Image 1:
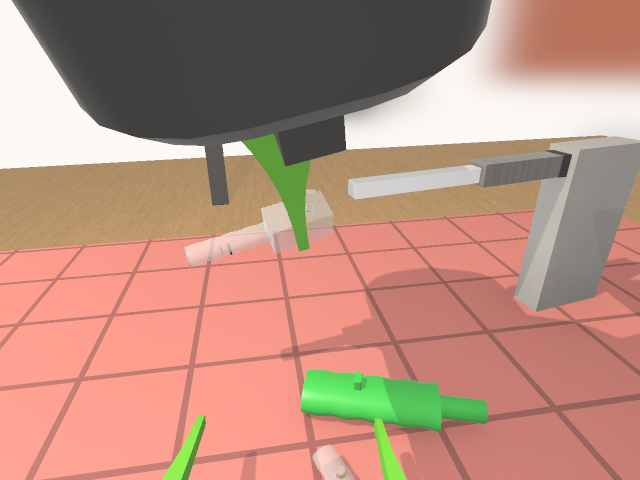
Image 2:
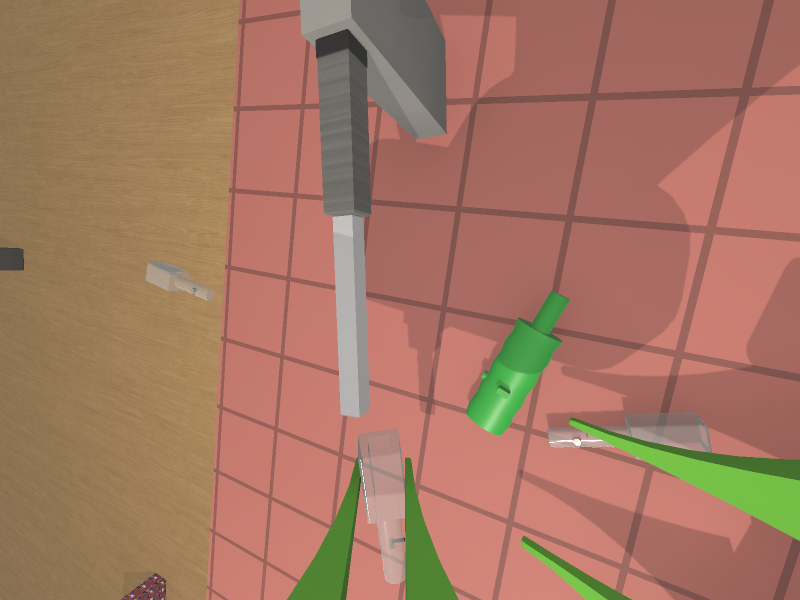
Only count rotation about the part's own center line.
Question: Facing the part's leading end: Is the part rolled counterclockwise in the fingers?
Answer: yes
